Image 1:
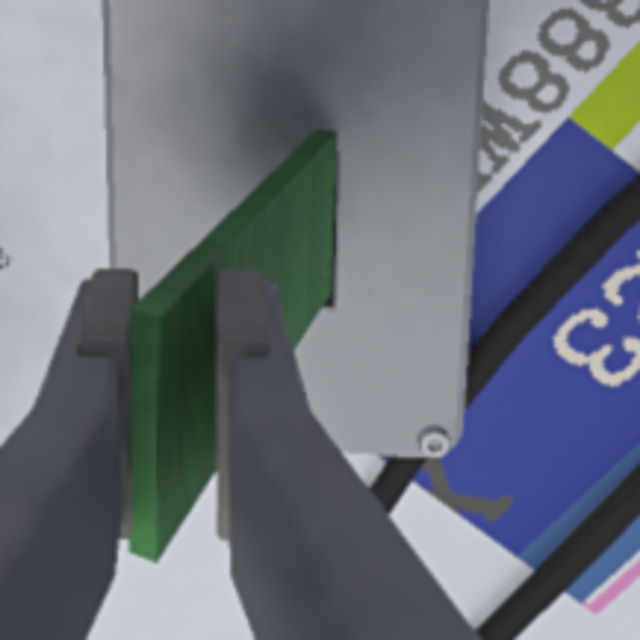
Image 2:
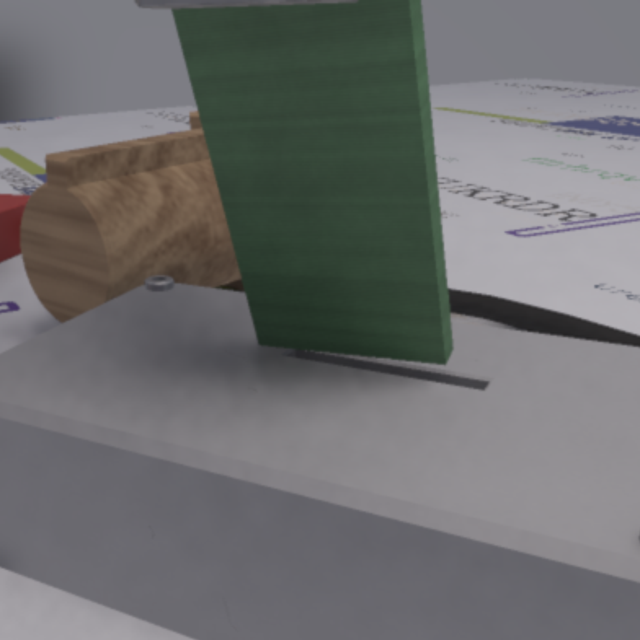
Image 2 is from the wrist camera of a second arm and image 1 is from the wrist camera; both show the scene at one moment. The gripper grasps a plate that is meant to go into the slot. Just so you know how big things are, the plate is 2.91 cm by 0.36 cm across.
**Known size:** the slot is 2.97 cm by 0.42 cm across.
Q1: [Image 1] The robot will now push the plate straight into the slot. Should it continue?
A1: Not yet. Swing the plate's back end 20° right and 7° away from the camera, pivoting on its tip. Move the plate 4.9 mm away from the camera. Then guide it straight in.
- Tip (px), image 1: [324, 211]
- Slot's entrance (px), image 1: [324, 231]
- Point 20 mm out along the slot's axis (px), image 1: [331, 296]
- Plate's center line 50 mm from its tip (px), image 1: [204, 361]
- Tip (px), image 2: [351, 348]
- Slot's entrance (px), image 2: [382, 366]
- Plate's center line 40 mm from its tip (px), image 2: [305, 94]
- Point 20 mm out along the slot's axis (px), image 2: [393, 232]
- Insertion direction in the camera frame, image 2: [0.04, 0.91, 0.41]
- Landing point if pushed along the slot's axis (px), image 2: [350, 361]
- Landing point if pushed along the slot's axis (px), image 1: [323, 205]
